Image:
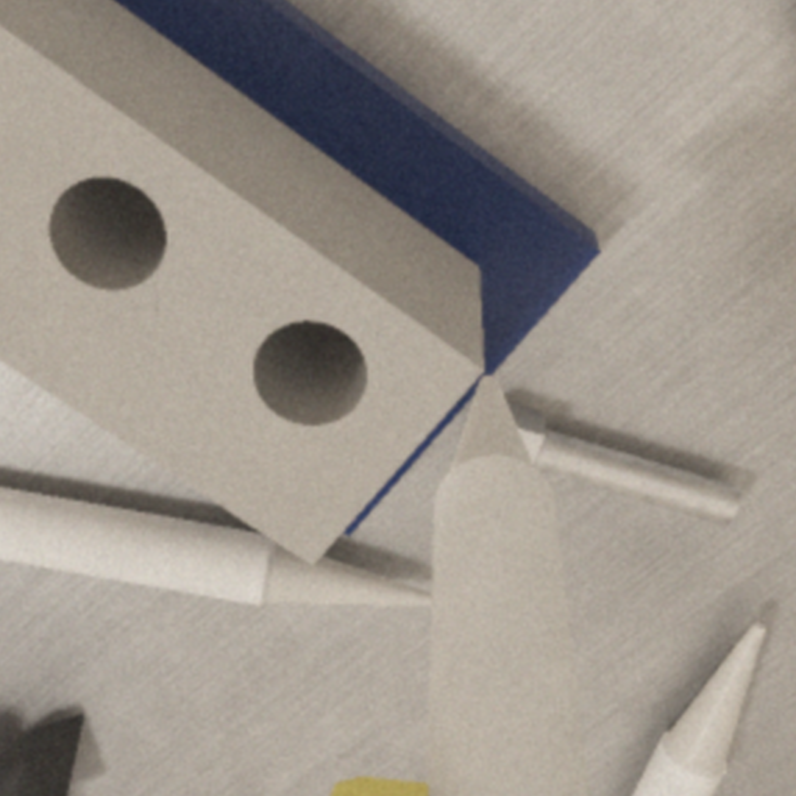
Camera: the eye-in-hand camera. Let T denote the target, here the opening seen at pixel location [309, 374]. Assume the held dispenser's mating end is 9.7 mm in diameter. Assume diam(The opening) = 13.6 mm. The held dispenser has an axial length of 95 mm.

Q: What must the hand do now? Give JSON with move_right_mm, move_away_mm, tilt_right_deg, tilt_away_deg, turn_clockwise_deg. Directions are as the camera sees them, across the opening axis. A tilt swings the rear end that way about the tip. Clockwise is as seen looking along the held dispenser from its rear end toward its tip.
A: {"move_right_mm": -20.2, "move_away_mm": 5.3, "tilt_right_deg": 0, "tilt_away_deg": -1, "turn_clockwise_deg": 0}
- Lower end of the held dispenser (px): (488, 383)
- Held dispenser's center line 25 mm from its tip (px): (493, 500)
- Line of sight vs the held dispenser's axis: 26°
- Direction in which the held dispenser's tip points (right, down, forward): [0.09, -0.46, 0.88]
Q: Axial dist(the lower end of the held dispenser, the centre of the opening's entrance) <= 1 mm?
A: No
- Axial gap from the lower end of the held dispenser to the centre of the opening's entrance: 10 mm
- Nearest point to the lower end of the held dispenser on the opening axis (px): (302, 412)
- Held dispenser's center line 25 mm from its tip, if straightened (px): (494, 496)
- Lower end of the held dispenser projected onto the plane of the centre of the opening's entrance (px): (486, 346)
